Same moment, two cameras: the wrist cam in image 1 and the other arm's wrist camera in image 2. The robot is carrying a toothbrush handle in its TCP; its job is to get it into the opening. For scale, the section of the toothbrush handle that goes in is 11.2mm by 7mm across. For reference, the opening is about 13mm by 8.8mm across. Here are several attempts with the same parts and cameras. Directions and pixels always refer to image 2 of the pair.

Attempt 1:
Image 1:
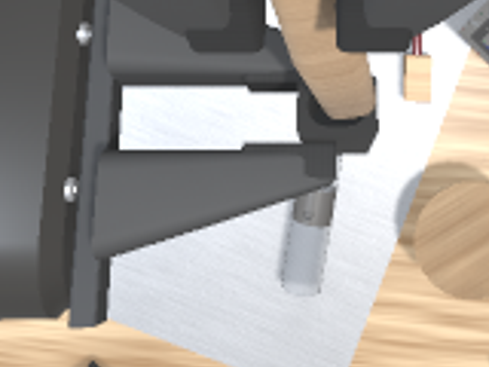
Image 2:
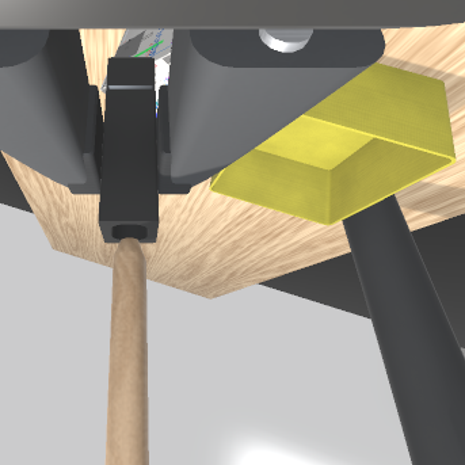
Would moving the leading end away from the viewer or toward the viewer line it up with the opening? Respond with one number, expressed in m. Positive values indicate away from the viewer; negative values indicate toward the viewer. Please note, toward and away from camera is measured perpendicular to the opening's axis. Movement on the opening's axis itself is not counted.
-0.0028
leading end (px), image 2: [130, 242]
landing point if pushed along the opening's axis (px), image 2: [130, 236]
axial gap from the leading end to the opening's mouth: 0.0016 m

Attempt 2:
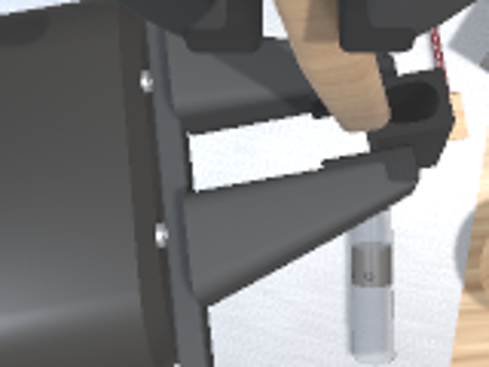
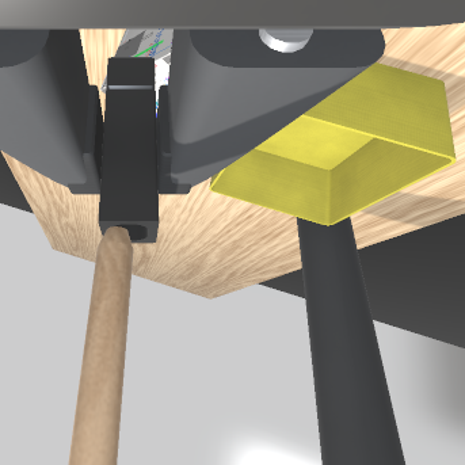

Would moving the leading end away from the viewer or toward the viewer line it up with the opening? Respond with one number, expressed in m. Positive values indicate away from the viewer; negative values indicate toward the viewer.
0.0104
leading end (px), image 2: [117, 233]
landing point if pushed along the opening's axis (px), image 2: [117, 217]
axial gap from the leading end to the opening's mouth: 0.0032 m
